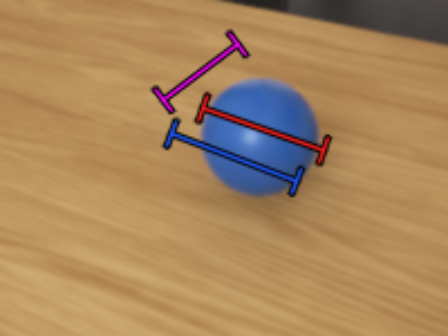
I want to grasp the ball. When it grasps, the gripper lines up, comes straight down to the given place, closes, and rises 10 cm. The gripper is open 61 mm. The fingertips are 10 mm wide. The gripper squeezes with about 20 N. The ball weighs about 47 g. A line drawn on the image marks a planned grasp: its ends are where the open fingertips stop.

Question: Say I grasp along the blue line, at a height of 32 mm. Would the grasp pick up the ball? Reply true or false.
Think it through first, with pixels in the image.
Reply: Open fingertips: (171, 133) and (296, 181)
Way in: clear.
The fingers overlap it by 11 mm from their tips.
They meet a corner or a slope.
That's too steep for friction to hold.
Answer: false
